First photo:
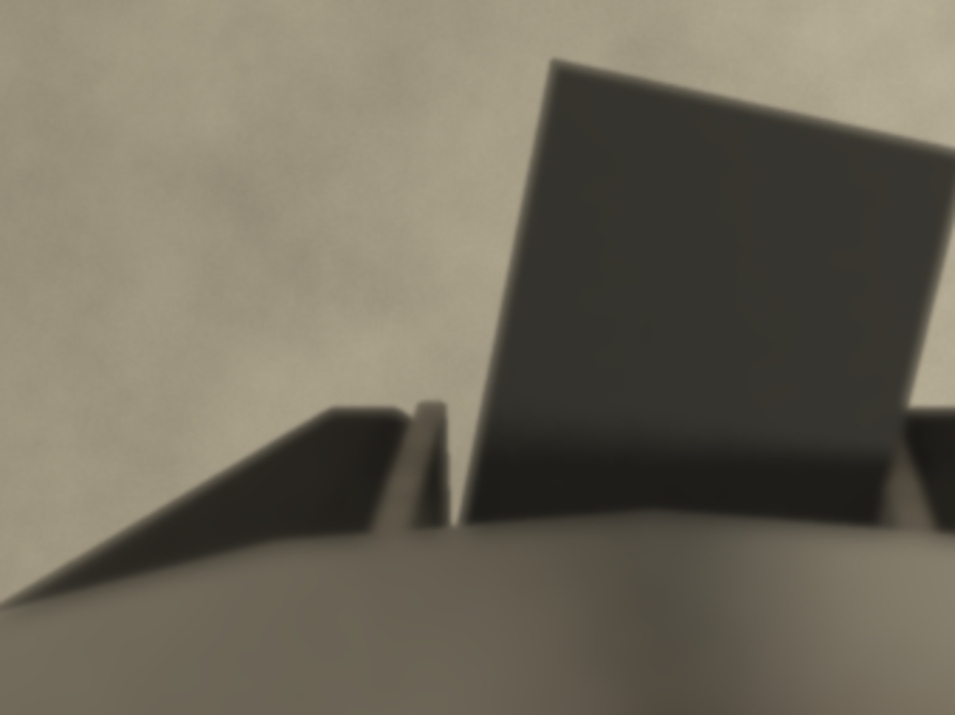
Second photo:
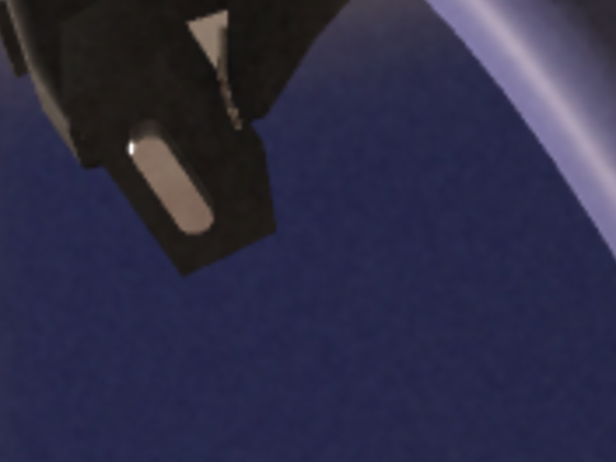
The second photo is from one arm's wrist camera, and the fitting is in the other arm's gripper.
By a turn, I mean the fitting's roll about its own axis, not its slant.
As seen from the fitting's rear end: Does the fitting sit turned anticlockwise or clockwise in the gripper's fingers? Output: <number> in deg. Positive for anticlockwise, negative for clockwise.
-12
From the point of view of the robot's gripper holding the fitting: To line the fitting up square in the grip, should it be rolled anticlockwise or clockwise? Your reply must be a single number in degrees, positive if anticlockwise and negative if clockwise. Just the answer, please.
12
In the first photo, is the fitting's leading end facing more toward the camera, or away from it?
away
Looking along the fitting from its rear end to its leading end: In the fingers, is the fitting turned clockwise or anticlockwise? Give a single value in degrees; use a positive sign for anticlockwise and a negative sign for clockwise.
-12
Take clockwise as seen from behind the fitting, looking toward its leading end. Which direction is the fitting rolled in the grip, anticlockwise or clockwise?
clockwise
